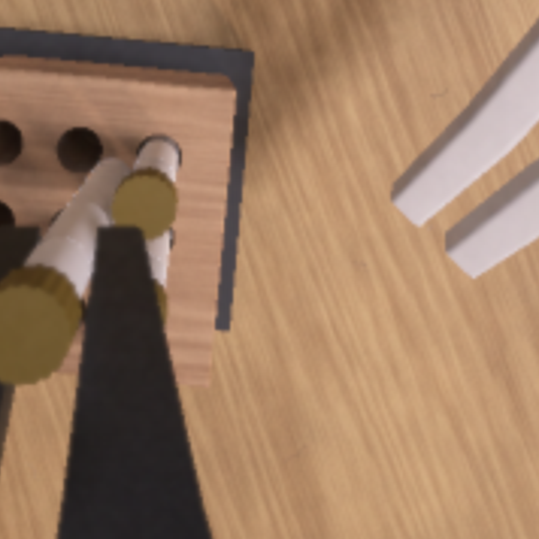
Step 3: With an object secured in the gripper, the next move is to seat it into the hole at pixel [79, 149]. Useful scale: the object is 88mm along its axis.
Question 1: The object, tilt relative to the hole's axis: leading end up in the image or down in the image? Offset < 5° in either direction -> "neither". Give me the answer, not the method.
neither
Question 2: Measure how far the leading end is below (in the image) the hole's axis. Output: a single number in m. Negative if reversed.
+0.005
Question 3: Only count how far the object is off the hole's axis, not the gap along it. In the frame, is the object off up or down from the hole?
down
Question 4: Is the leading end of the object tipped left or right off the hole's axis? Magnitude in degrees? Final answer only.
0.0°
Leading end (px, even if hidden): (111, 176)
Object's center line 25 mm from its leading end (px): (97, 202)
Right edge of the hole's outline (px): (102, 149)
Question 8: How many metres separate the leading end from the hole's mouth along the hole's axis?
Unclear when looking along the axis: about 0.000 to 0.016 m. A look from the side would help.
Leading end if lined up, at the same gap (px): (77, 151)
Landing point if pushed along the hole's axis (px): (113, 174)
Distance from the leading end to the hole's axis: 0.009 m
